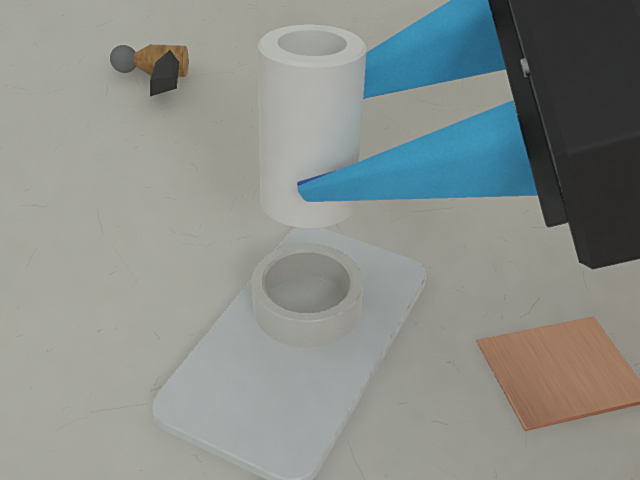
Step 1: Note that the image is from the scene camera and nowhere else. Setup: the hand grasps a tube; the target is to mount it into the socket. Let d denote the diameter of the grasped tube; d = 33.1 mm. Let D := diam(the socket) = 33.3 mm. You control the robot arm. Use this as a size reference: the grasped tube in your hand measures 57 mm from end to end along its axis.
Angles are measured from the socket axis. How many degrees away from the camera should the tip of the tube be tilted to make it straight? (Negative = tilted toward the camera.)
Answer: 6°
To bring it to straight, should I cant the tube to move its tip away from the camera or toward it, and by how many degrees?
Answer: Tip away from the camera, 6°
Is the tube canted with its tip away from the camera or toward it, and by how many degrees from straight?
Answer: Tip toward the camera, 6°
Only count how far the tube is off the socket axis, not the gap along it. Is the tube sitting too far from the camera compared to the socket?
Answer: No
